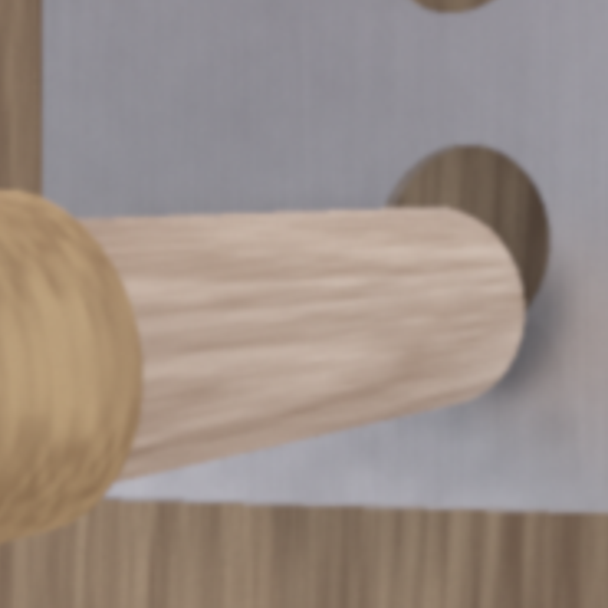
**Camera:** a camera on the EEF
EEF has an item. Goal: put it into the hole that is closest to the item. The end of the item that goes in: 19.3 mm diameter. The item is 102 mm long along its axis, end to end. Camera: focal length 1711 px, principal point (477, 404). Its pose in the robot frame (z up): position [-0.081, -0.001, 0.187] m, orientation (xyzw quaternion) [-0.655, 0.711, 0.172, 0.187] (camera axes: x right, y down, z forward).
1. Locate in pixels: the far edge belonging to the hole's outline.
(377, 234)
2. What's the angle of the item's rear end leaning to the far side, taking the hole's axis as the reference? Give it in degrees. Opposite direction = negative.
-1
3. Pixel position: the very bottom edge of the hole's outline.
(448, 344)
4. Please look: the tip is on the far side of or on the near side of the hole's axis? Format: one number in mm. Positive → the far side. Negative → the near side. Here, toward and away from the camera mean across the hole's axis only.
-1.0
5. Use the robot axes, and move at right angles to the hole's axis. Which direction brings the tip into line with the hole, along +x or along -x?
+x
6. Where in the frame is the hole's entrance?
(461, 244)
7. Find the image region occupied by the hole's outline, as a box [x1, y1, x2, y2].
[377, 144, 549, 344]
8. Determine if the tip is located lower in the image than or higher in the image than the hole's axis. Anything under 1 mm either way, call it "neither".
Lower
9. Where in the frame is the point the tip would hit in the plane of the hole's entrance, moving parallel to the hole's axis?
(461, 308)
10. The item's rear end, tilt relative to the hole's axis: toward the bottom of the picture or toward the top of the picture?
Down
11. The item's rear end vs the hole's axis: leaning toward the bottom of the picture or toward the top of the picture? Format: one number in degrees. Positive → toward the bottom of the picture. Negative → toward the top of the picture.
7
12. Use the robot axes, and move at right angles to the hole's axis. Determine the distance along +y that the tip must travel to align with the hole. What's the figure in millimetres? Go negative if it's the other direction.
-0.5
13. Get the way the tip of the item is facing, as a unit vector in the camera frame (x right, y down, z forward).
[0.48, -0.12, 0.87]
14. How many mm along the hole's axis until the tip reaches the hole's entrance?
3.5 mm
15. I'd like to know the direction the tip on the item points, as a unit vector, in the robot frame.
[0.12, 0.00, -0.99]
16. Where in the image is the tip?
(443, 306)
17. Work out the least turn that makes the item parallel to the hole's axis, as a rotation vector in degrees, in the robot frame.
[0, 7, 0]
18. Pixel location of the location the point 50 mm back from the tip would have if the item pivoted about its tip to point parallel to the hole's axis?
(95, 271)
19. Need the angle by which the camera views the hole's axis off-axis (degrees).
30°
